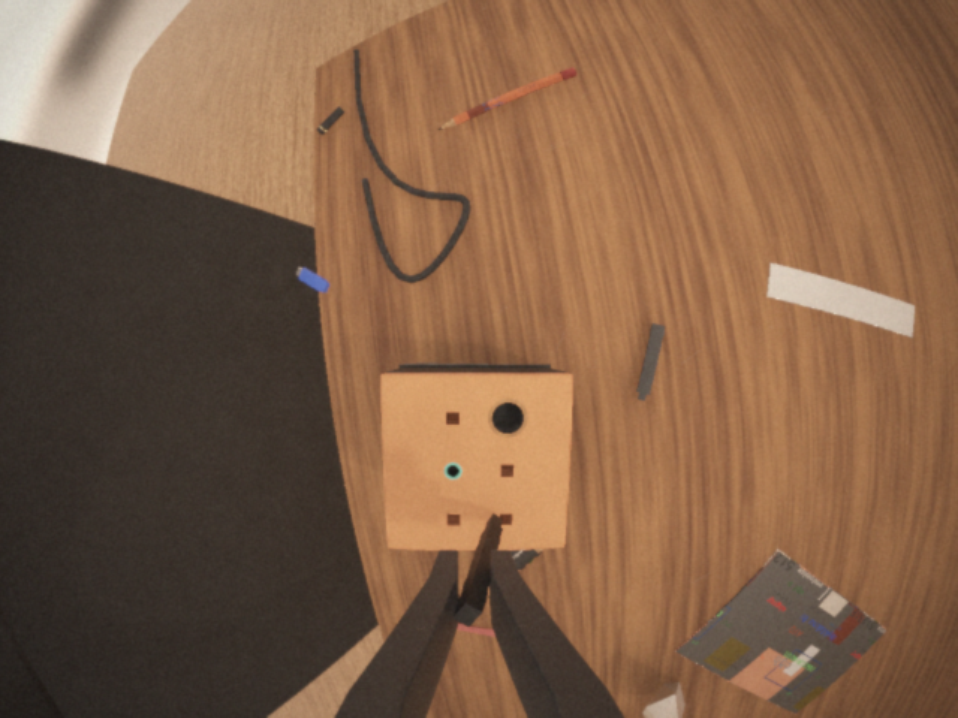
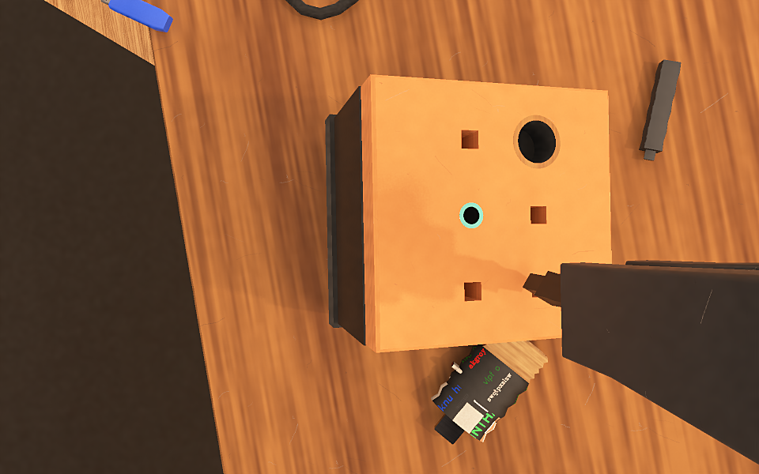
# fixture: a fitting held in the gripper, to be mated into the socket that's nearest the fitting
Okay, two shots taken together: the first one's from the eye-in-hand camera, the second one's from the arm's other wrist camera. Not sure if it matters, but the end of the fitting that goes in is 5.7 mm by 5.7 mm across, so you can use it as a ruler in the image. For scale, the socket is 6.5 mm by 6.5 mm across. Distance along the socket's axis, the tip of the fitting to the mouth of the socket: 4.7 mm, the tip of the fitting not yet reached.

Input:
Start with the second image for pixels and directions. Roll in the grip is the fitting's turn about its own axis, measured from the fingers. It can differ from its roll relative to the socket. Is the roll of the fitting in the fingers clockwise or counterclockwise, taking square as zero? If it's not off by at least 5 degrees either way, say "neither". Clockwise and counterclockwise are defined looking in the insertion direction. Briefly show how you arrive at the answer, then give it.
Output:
Across its tip, its midline runs from (528, 291) to (536, 277)
Square in the fingers, that would run from (532, 292) to (532, 276)
So it's rolled about 31° clockwise
Final answer: clockwise

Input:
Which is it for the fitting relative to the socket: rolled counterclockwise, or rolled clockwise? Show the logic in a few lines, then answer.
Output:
Across its tip, its midline runs from (528, 291) to (536, 277)
Matched to the socket, that would run from (532, 292) to (532, 276)
So it's rolled about 32° clockwise
Final answer: clockwise

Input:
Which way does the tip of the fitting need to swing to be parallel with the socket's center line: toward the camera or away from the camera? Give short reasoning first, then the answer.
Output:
Tip at (532, 284)
10 mm back along its center line: (544, 286)
If it were straight, that would be at (549, 286)
The difference has a component of 4.4 px toward the camera
At about 2.66 px/mm, that's 4.4 / 2.66 = 1.7 mm
Its back end leans asin(1.7 / 10) = 10° that way, so its tip points away from the camera
Final answer: toward

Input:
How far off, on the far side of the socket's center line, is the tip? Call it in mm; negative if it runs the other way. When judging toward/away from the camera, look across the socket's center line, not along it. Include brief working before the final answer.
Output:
The second image: tip at (532, 284), socket at (540, 288)
The first image: tip at (495, 519), socket at (505, 519)
Let g be the gap along the axis, d the offset away from the second image's camera, and s the offset downward in the second image
s ≈ -1.0 mm
In the second image it looks -2.5 mm out along the axis: 0.55 g + 0.84 d = -2.5
In the first image it looks -5.2 mm across the axis (right is positive): 0.92 d - 0.38 s = -5.2
Solving: g = 4.7 mm, d = -6.1 mm
Final answer: -6.1
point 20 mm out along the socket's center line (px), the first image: (509, 536)
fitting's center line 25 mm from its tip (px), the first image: (488, 542)
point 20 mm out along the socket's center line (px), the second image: (575, 293)
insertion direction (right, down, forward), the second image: [-0.26, 0.01, 0.96]
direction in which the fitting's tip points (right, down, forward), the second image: [-0.10, 0.00, 1.00]
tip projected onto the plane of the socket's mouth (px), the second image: (525, 283)
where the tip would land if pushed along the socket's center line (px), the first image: (494, 516)

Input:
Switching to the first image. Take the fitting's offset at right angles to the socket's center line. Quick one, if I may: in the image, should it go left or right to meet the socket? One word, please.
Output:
right

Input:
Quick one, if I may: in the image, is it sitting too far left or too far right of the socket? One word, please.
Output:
left
